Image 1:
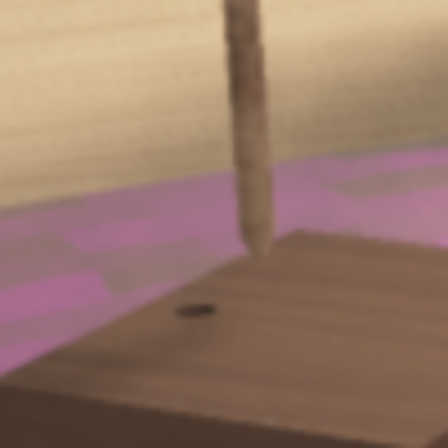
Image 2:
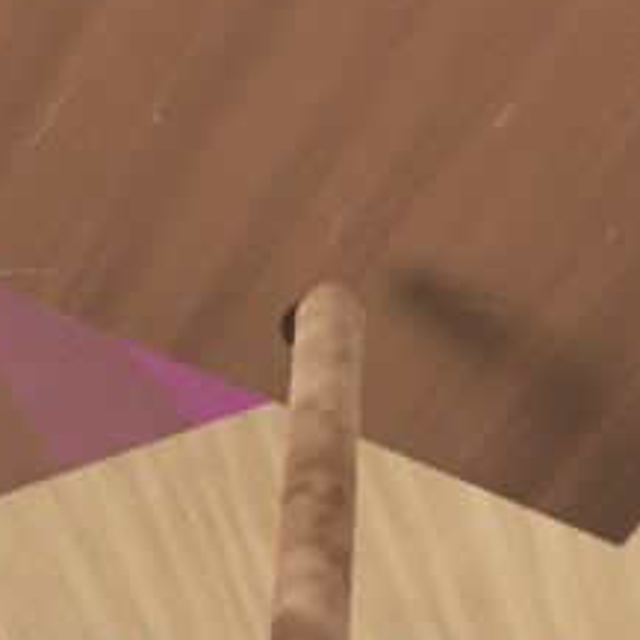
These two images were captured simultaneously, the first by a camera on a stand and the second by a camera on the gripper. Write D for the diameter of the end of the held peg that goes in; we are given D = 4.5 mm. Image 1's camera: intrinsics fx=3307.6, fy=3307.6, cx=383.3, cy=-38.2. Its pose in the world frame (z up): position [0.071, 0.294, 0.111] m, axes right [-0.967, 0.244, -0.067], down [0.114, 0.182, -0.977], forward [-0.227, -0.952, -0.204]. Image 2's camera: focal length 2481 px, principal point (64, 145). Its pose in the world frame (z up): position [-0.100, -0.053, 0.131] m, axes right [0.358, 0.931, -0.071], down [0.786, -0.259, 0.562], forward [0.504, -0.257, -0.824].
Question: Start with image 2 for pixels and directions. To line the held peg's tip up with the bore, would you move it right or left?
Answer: left

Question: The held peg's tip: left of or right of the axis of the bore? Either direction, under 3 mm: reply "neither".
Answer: neither

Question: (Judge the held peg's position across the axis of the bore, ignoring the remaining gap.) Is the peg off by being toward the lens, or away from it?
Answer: Toward the lens, 8.4 mm.

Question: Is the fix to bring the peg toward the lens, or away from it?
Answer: Away from the lens, 8.4 mm.

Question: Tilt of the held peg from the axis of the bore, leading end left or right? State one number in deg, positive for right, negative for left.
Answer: 3

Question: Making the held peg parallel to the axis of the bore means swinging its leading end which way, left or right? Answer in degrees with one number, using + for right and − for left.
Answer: -3
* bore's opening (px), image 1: (195, 310)
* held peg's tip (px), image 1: (259, 255)
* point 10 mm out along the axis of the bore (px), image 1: (188, 231)
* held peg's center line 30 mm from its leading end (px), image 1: (241, 10)
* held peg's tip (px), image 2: (331, 292)
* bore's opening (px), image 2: (316, 327)
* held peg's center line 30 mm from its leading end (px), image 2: (311, 607)
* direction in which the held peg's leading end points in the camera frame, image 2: [0.13, -0.56, 0.82]
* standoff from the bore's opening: 6.8 mm
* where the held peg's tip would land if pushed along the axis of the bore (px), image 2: (330, 233)
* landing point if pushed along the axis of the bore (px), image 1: (263, 310)

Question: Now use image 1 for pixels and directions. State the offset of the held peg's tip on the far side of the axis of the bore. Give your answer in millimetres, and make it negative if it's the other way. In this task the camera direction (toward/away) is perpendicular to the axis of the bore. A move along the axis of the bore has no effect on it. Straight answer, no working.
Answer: -2.0

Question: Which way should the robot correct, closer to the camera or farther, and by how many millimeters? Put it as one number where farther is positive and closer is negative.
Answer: +2.0 mm
